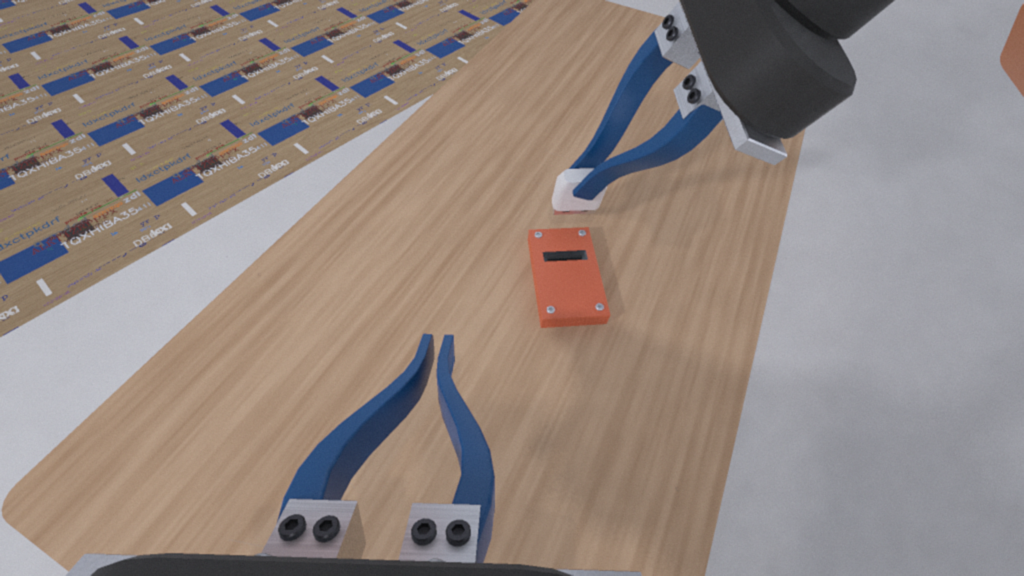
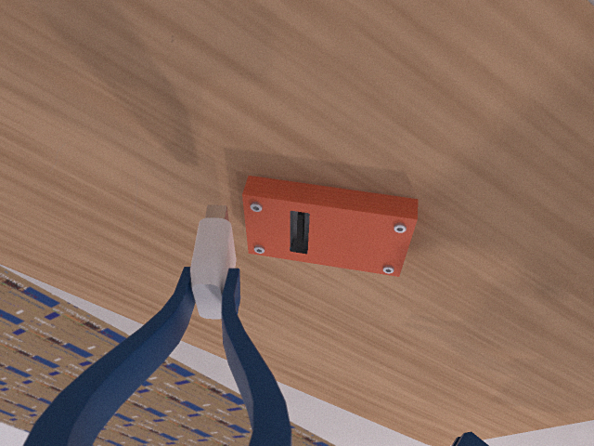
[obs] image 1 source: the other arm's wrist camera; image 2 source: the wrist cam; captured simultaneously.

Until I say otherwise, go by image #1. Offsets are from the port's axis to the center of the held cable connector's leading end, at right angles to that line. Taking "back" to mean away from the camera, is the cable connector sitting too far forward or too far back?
too far back

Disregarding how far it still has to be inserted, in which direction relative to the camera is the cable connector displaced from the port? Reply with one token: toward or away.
away

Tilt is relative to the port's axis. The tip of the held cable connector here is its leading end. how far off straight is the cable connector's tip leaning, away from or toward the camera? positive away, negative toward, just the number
+8°

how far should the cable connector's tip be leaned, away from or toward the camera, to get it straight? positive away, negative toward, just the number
-8°

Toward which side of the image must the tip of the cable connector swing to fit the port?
Right

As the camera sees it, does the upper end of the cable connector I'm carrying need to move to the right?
No
